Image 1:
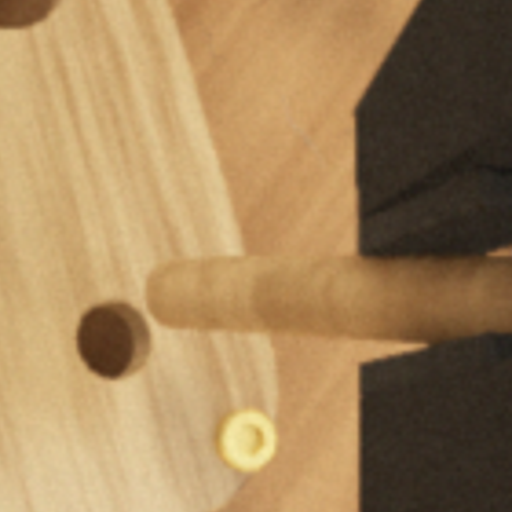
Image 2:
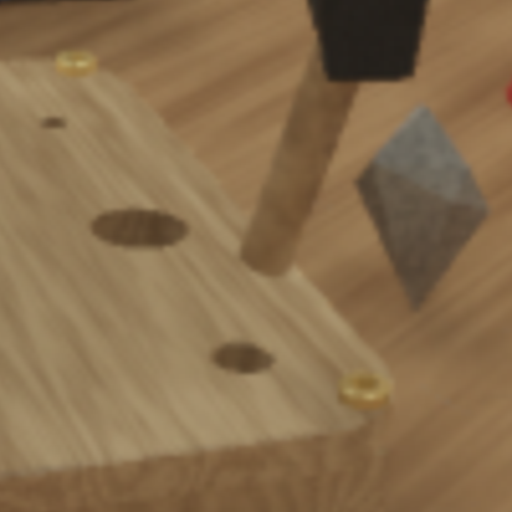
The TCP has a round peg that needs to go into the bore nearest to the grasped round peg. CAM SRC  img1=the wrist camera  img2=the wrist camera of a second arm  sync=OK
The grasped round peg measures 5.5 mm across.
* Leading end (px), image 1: (174, 293)
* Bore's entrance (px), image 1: (115, 339)
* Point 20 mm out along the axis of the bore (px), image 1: (207, 313)
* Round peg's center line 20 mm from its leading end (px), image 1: (350, 297)
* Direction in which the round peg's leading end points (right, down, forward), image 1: [-0.58, -0.15, 0.80]
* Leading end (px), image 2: (264, 260)
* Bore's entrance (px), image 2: (243, 356)
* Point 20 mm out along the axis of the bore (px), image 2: (256, 167)
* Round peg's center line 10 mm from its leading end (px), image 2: (296, 173)
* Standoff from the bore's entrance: 9.2 mm
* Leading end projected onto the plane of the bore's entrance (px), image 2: (258, 344)
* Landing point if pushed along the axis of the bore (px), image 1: (134, 307)
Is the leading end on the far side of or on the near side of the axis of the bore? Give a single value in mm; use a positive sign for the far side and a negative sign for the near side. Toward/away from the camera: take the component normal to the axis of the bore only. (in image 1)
2.5
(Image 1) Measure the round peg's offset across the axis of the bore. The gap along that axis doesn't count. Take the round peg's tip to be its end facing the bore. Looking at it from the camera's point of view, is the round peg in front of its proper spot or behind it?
behind
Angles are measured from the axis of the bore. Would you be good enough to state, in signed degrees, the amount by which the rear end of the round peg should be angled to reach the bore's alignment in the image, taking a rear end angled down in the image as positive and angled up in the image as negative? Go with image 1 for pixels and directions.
-11.1°
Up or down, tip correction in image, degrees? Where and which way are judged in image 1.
Down 11.1°
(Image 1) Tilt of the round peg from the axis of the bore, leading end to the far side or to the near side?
Near side
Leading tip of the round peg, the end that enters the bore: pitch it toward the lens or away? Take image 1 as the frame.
Away
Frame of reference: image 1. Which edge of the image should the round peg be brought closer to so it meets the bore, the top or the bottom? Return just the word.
bottom
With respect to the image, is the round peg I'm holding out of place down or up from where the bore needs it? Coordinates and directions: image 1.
up
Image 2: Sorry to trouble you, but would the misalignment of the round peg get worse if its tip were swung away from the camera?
Yes
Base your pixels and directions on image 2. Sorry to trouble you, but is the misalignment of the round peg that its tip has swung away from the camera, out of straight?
Yes
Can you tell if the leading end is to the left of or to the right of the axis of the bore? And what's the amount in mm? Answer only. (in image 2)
1.4 mm right
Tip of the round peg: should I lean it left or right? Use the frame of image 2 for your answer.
Right.
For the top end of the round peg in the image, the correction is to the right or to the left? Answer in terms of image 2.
left
